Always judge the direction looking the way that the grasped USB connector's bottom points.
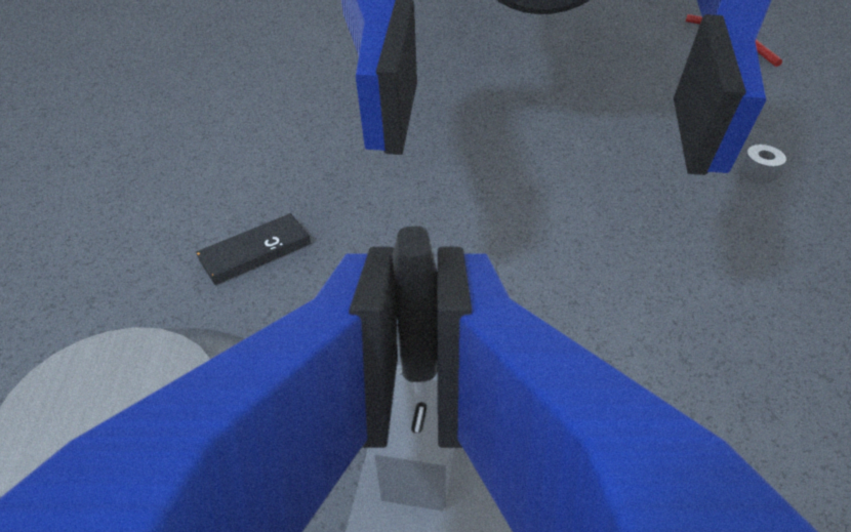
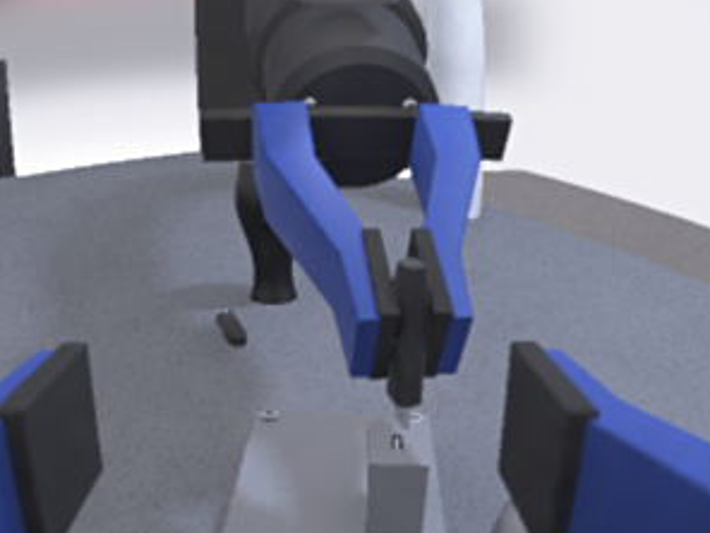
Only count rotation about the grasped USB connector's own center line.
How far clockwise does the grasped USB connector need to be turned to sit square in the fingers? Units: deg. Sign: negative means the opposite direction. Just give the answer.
8
